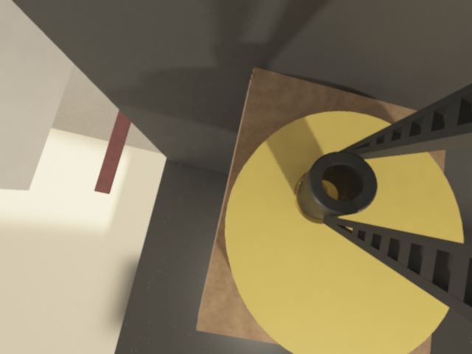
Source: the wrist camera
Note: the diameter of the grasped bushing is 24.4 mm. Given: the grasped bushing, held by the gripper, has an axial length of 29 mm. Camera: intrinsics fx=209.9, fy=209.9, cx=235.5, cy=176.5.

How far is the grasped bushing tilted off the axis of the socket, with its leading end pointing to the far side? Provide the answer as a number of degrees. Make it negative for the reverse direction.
14
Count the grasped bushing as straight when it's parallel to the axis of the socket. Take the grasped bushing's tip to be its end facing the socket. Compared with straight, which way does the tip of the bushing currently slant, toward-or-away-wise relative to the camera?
Away from the camera
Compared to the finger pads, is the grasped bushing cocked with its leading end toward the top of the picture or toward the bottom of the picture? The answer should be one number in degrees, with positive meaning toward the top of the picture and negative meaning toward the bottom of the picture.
-5
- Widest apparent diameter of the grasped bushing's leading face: 52 px
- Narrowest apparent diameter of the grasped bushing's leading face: 47 px
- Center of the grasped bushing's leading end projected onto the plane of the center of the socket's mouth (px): (319, 194)
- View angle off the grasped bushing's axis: 17°
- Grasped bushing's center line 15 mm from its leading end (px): (331, 188)
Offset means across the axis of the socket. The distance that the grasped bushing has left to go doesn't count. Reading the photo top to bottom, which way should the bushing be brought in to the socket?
Toward the bottom
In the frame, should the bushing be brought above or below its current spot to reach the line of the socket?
Below
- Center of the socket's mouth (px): (320, 195)
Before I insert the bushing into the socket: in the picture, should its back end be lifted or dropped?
Dropped
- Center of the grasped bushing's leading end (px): (322, 194)
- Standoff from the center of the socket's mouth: 3.5 mm
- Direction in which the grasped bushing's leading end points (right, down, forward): [0.14, 0.24, 0.96]
